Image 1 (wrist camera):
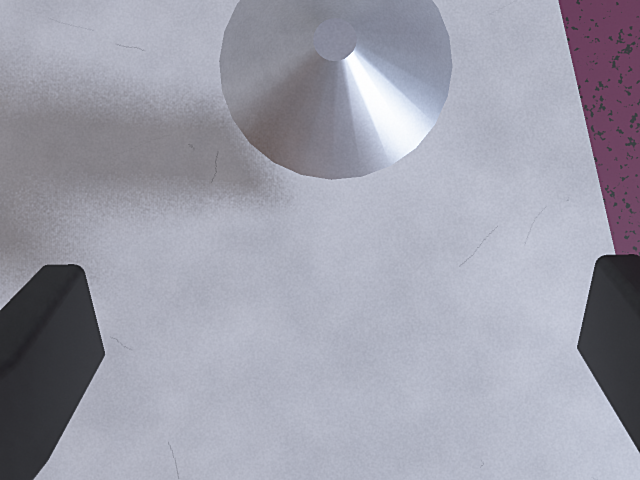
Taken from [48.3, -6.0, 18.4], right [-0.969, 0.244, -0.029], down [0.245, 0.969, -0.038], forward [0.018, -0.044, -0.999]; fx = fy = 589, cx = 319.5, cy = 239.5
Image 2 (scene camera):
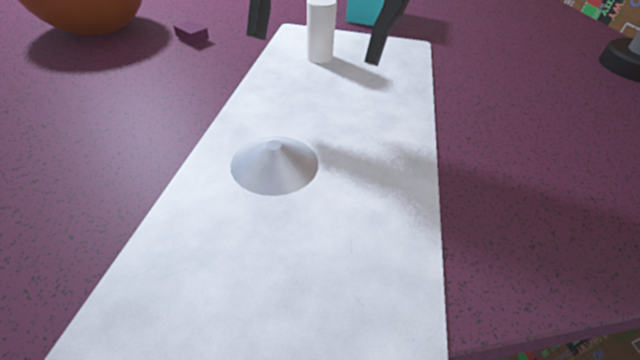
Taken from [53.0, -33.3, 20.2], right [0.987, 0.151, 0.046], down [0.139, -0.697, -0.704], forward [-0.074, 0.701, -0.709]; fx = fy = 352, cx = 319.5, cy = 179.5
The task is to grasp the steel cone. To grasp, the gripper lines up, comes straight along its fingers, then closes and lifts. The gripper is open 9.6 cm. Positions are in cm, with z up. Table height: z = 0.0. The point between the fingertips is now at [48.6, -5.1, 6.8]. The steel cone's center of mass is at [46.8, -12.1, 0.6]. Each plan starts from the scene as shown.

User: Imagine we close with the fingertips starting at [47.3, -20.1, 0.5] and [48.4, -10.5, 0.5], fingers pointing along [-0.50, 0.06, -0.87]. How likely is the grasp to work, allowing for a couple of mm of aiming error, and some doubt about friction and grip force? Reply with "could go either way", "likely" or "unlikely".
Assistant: unlikely

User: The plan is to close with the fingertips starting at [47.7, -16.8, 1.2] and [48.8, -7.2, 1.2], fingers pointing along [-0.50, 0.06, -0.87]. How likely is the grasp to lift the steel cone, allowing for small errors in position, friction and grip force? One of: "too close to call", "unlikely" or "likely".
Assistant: unlikely
